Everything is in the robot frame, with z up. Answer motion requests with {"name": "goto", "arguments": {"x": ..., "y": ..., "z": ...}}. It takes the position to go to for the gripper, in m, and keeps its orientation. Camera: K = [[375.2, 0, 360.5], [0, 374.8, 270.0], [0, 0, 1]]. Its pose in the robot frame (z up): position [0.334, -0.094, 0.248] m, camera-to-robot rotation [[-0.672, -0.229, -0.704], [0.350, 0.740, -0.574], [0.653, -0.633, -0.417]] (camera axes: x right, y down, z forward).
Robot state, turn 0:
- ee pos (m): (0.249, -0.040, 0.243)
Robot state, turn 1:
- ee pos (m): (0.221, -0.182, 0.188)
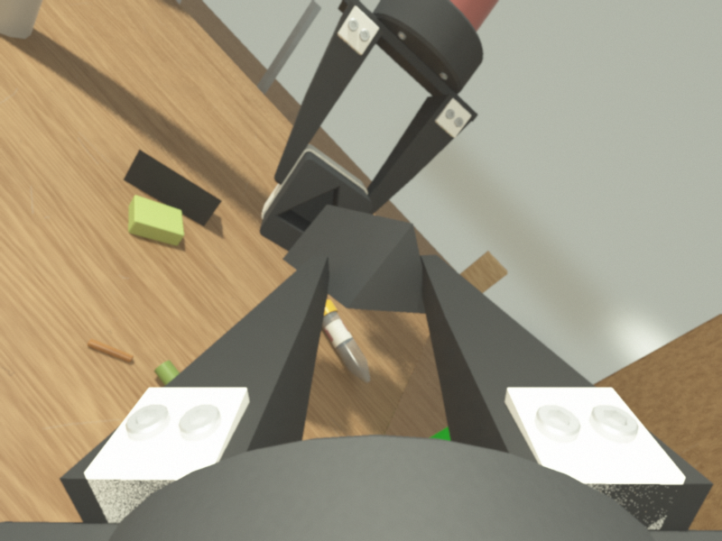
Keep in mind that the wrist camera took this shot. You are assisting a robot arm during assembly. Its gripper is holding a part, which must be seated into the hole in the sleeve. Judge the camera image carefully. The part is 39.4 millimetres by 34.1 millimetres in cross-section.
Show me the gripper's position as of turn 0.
(0.249, -0.040, 0.243)
